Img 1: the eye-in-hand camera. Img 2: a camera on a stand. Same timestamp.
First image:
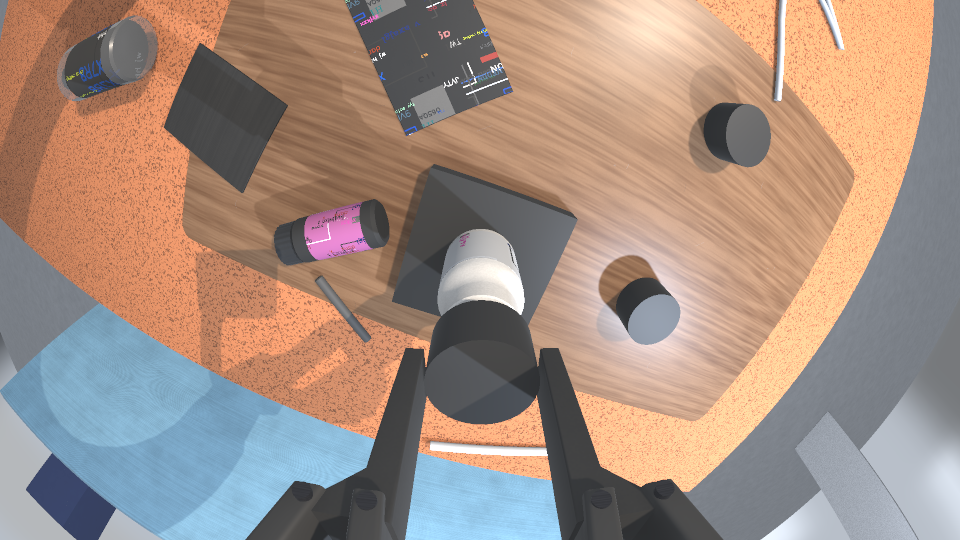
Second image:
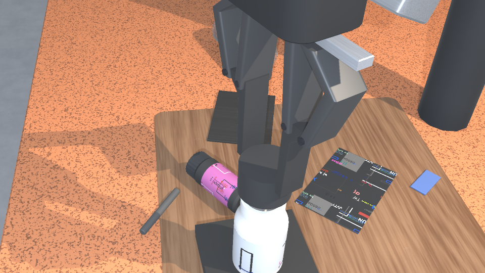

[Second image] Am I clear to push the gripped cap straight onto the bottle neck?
Yes. It's lined up and straight, so push it straight on.
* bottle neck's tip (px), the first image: (481,331)
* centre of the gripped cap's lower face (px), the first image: (481,343)
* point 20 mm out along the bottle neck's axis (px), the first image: (481,362)
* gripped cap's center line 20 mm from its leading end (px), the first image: (482,377)
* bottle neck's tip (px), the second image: (263,196)
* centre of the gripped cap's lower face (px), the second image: (264,188)
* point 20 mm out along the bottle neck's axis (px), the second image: (265,176)
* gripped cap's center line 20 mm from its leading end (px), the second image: (266,168)
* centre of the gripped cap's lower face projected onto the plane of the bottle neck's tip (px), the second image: (263,196)
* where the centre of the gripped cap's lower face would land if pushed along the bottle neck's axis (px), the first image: (481,331)
